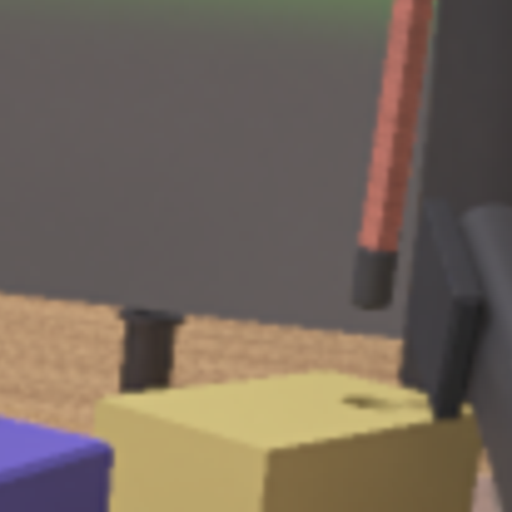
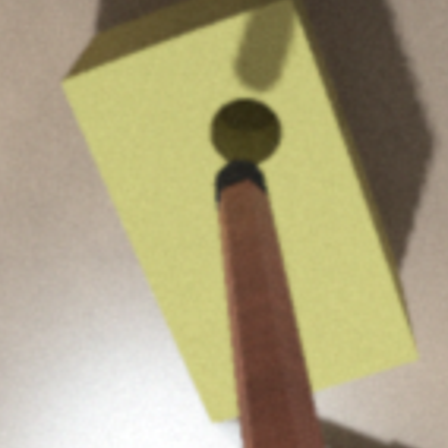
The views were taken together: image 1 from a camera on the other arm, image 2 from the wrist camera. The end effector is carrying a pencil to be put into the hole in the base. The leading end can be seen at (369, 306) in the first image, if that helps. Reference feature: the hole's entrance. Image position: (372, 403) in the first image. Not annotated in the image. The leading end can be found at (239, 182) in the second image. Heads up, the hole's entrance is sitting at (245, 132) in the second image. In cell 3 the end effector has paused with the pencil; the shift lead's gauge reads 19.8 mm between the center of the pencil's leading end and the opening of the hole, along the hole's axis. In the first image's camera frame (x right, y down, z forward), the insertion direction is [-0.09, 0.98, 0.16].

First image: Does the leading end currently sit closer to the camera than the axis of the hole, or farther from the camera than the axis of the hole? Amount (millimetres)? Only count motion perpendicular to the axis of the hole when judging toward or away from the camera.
Closer, 1.4 mm

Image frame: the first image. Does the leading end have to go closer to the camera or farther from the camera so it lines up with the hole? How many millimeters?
Farther, 1.4 mm

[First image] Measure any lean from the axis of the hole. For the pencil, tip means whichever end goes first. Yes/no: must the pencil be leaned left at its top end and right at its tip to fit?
yes

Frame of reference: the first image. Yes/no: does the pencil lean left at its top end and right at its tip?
no

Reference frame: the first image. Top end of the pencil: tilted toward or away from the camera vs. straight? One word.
toward

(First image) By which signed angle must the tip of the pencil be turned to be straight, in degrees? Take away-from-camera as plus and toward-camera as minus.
-4°

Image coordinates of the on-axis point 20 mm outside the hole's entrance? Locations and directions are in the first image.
(383, 306)

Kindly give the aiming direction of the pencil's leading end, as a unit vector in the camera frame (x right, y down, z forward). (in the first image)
[-0.12, 0.97, 0.22]

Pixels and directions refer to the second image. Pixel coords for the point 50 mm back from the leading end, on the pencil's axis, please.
(258, 297)

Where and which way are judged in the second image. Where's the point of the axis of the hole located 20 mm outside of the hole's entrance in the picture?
(242, 163)

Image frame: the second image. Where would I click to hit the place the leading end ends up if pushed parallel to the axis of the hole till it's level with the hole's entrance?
(242, 149)

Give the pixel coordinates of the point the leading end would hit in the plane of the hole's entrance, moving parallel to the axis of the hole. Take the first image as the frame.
(358, 402)

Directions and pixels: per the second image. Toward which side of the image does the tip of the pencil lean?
Left

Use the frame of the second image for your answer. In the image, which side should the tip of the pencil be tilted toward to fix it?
Right
